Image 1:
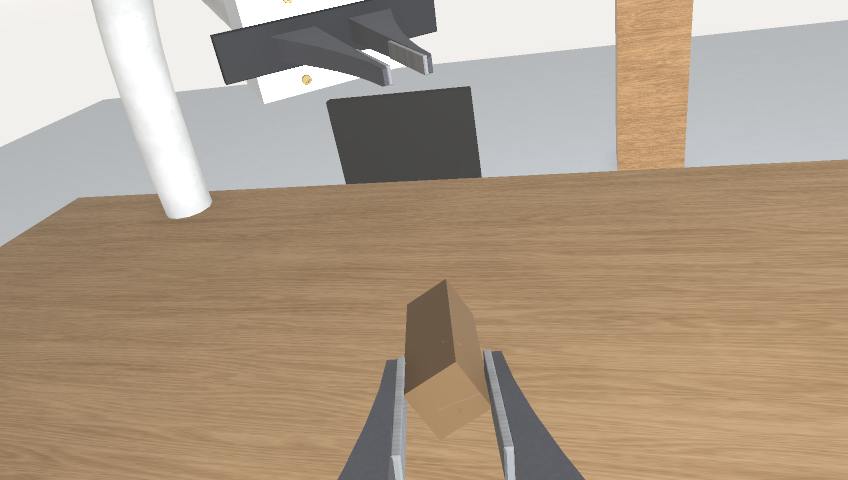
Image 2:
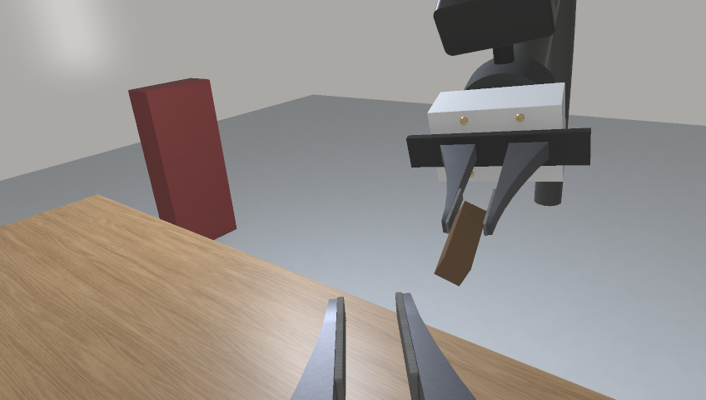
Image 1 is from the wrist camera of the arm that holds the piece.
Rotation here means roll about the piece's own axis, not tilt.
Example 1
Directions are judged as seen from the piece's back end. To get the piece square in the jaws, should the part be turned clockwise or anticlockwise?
Clockwise
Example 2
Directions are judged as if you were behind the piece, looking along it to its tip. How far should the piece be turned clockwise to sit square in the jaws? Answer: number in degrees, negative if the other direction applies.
31
